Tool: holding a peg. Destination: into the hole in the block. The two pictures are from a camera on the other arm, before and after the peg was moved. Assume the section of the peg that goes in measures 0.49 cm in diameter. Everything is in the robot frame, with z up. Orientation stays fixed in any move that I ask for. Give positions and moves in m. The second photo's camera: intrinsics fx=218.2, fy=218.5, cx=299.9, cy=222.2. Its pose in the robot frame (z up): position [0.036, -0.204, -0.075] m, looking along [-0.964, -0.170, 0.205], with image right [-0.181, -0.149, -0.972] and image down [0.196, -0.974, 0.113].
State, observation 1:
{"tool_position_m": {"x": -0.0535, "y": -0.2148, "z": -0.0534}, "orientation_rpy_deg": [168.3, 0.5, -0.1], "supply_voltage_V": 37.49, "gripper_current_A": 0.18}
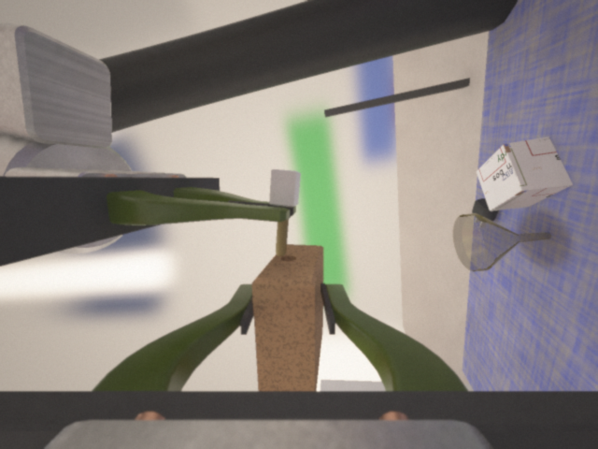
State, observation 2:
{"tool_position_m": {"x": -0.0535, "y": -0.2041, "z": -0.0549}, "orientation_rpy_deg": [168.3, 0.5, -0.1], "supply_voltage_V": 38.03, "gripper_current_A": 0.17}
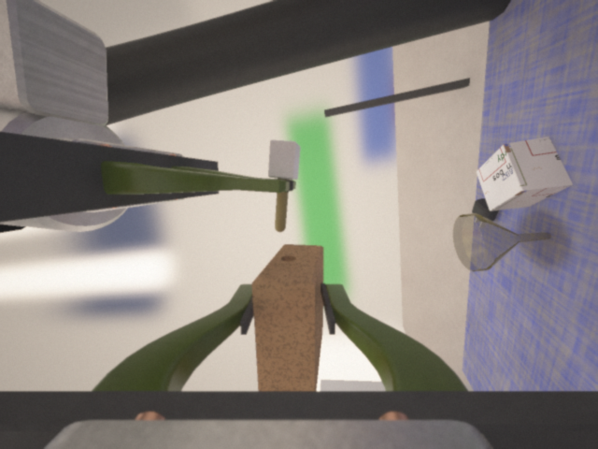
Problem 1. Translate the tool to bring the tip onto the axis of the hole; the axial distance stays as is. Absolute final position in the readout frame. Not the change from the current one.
{"x": -0.0537, "y": -0.2046, "z": -0.0584}
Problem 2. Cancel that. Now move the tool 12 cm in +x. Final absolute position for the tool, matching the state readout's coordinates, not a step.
{"x": 0.0665, "y": -0.2041, "z": -0.0549}
